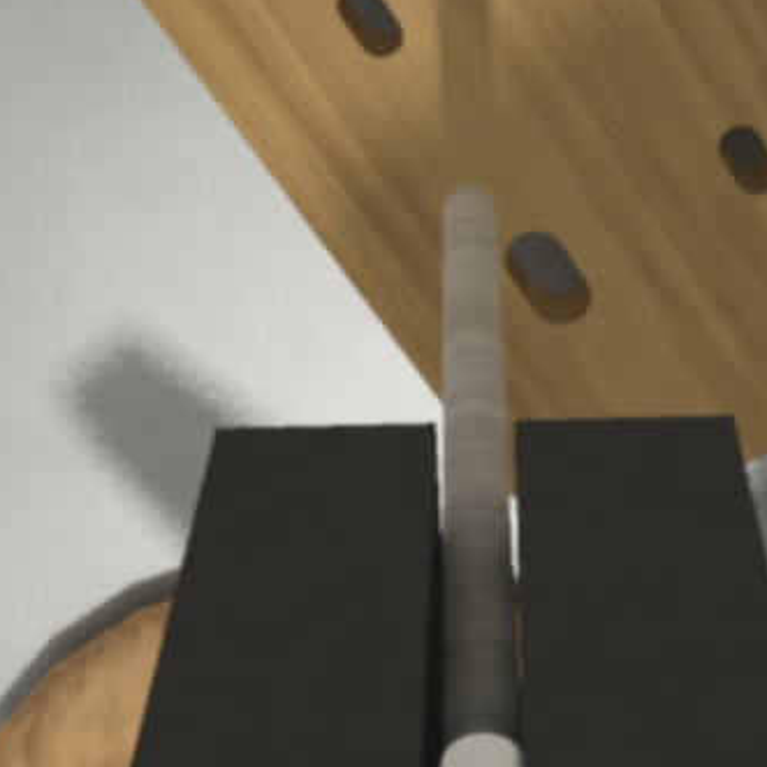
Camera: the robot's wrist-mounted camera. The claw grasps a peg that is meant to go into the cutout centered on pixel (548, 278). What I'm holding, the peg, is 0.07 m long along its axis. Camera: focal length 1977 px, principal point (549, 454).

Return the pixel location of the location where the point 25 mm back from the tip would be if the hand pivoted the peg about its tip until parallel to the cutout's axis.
(468, 366)
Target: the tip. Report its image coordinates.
(470, 234)
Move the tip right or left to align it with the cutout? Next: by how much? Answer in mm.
6.7 mm right
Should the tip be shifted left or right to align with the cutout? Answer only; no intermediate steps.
Right
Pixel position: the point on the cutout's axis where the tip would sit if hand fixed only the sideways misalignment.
(551, 324)
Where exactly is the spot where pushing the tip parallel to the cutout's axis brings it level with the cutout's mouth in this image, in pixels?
(471, 192)
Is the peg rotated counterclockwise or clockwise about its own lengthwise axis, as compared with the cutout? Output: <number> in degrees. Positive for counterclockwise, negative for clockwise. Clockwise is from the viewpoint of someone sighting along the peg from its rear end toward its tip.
-31.4
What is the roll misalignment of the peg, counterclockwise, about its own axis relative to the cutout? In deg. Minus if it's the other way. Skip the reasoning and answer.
-31.4
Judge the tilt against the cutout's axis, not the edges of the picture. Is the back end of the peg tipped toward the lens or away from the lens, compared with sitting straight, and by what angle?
Away from the lens, 2.9°
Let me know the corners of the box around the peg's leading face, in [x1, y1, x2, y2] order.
[443, 186, 497, 280]
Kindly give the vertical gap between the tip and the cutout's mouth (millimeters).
9.6
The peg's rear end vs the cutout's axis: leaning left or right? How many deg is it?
0.9° right
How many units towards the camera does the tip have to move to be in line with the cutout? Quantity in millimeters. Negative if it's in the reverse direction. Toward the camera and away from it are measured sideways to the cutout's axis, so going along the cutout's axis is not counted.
-8.5
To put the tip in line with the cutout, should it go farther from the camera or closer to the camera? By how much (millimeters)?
8.5 mm farther
